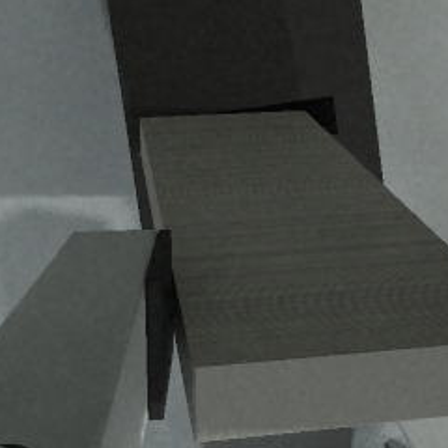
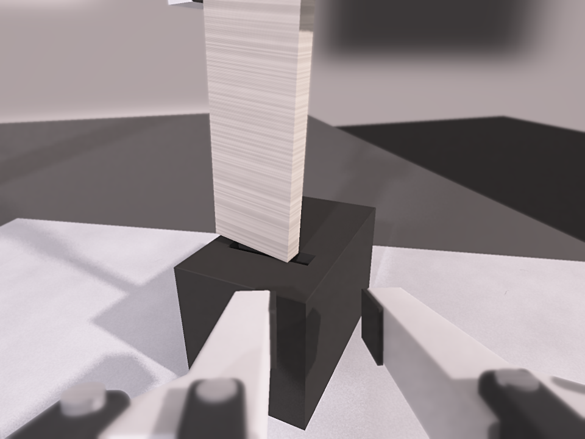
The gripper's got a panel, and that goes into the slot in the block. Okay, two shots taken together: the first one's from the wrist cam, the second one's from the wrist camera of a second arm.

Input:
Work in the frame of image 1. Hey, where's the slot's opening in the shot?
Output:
(254, 126)
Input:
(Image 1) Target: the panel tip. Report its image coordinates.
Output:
(223, 132)
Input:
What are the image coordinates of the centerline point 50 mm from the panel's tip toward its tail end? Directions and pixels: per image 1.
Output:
(272, 215)
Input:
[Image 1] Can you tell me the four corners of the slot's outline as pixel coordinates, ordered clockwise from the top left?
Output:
(168, 119), (333, 95), (338, 134), (174, 157)
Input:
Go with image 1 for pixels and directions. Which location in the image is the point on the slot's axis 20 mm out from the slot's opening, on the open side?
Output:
(261, 146)
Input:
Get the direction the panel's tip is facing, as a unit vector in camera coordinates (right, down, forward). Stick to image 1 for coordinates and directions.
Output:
[-0.17, -0.15, 0.97]
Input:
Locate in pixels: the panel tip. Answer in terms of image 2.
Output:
(255, 243)
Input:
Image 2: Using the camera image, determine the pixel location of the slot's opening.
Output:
(270, 251)
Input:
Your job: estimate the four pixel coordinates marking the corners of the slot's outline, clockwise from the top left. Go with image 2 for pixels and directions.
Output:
(226, 247), (238, 238), (316, 255), (307, 265)
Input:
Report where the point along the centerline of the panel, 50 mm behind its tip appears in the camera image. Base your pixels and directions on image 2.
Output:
(256, 97)
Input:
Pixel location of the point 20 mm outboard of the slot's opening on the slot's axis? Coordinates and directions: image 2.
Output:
(268, 197)
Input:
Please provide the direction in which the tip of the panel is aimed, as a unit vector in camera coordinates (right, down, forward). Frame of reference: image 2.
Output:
[-0.05, 0.87, 0.49]
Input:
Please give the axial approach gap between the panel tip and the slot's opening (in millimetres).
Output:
2 mm
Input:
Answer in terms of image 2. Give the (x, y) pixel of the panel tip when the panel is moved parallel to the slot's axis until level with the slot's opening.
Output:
(256, 247)
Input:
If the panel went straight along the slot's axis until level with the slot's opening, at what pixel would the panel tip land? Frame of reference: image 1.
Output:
(223, 130)
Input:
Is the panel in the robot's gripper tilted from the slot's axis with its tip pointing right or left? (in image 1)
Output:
left
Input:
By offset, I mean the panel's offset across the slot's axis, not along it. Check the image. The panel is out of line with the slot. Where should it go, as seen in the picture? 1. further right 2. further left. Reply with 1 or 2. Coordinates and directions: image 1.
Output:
1
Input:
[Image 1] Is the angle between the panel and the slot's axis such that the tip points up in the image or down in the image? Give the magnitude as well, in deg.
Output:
up, 3°
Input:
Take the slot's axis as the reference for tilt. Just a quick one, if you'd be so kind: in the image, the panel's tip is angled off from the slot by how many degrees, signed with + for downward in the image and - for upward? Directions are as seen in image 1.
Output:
-3°
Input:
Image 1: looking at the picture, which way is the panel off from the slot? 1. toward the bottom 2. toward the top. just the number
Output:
1
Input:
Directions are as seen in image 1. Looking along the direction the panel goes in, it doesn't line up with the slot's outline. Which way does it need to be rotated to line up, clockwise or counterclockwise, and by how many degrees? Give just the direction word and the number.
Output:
counterclockwise 7
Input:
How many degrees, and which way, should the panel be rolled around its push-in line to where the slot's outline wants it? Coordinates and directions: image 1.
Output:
7° counterclockwise.
